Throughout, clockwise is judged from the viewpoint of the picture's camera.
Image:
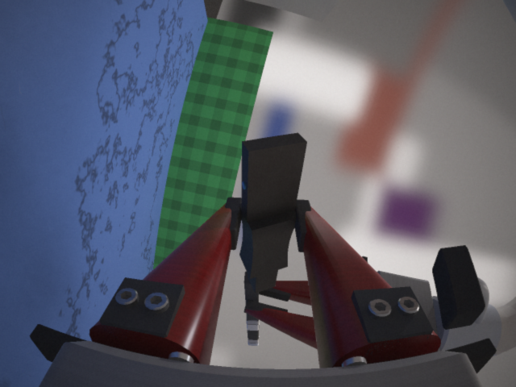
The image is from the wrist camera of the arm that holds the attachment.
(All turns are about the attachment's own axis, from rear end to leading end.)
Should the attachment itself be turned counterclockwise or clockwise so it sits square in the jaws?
clockwise
